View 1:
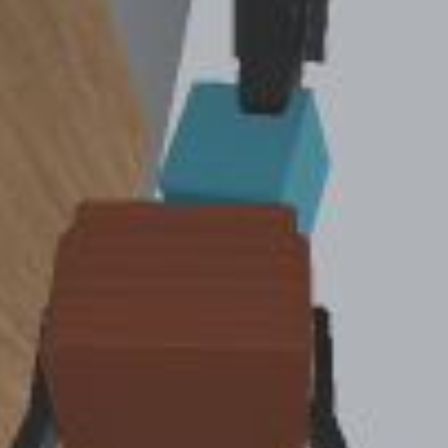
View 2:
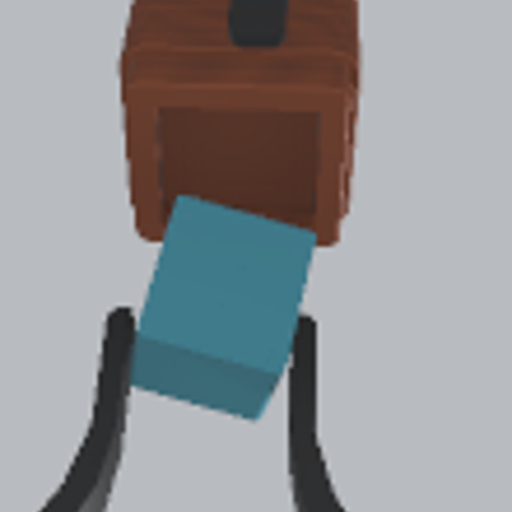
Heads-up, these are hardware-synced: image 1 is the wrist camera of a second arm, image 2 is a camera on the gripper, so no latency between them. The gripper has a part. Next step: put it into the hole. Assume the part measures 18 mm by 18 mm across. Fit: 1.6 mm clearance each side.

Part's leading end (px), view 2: [237, 243]
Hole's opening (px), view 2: [237, 171]
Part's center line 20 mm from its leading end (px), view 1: [264, 119]
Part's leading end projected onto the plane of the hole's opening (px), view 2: [240, 202]
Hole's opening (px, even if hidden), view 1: [188, 270]

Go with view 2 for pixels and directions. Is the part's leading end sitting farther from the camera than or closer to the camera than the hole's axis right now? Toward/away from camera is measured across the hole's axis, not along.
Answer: Farther
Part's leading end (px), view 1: [230, 229]
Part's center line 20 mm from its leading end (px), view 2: [200, 380]
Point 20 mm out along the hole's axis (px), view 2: [229, 283]

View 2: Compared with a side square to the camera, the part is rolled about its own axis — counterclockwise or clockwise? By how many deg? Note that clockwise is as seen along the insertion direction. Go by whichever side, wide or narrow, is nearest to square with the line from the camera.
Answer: Clockwise, 2°

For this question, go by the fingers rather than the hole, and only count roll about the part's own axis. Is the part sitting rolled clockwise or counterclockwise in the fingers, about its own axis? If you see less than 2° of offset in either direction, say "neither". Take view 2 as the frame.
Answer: Clockwise
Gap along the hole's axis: 8.0 mm

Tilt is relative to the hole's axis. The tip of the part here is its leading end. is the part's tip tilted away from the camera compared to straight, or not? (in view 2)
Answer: no
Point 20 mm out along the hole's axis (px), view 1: [194, 167]

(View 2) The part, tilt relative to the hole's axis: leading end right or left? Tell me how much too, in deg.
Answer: Right, 10°

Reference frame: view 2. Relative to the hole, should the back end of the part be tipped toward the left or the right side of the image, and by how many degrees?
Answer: Toward the right side, 10 degrees
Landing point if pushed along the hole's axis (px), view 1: [229, 272]

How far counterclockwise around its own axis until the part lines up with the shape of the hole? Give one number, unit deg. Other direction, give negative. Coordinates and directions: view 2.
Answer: 11

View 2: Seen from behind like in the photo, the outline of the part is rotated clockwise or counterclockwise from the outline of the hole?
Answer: clockwise
